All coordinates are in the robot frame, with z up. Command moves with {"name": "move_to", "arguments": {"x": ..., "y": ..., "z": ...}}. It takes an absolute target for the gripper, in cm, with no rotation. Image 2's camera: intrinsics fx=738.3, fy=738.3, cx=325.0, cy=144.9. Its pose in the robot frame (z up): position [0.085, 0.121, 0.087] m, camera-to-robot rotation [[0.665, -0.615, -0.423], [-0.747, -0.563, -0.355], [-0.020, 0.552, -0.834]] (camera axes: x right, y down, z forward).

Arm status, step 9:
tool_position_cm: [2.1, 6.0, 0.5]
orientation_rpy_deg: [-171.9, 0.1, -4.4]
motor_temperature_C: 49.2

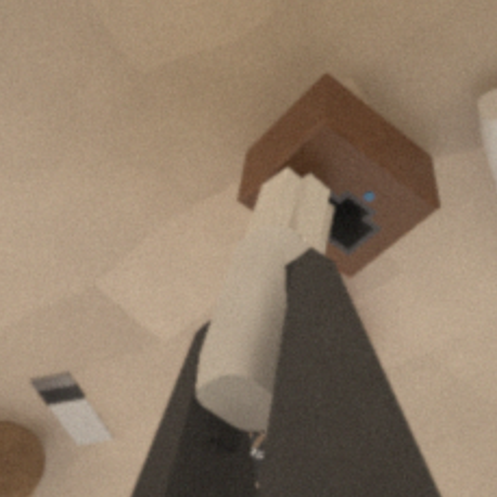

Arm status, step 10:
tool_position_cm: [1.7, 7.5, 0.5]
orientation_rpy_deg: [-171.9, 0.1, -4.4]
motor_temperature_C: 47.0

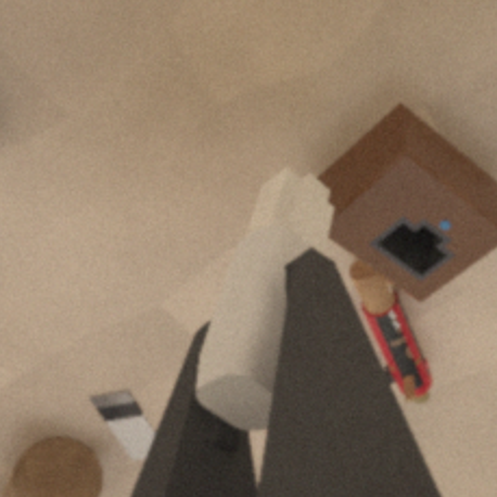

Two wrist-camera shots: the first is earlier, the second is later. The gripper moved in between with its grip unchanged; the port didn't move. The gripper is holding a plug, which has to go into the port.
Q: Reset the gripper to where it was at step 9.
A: {"name": "move_to", "arguments": {"x": 2.1, "y": 6.0, "z": 0.5}}
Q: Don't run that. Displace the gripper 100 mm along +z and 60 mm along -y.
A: {"name": "move_to", "arguments": {"x": 1.7, "y": 1.5, "z": 10.5}}
